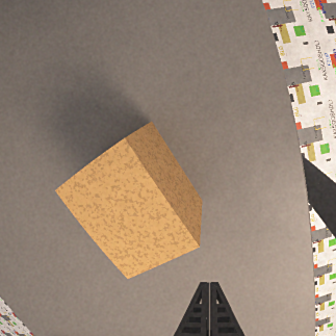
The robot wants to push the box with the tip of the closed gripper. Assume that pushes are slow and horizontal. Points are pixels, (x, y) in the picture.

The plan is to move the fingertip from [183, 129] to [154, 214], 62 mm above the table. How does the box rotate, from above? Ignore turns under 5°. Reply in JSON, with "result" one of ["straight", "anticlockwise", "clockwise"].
{"result": "clockwise"}
